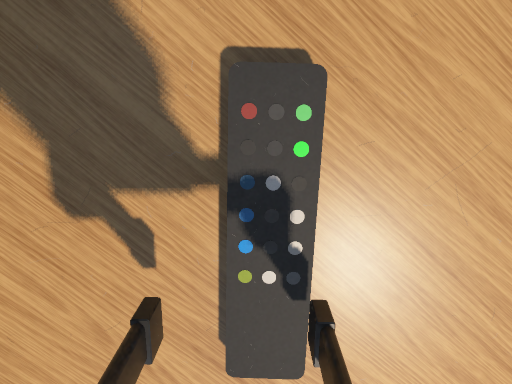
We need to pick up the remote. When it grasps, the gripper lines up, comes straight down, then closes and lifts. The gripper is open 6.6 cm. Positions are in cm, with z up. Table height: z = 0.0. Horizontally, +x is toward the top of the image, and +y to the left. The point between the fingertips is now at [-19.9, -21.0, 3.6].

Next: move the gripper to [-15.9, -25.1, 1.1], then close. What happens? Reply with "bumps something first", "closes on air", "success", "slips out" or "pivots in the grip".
bumps something first
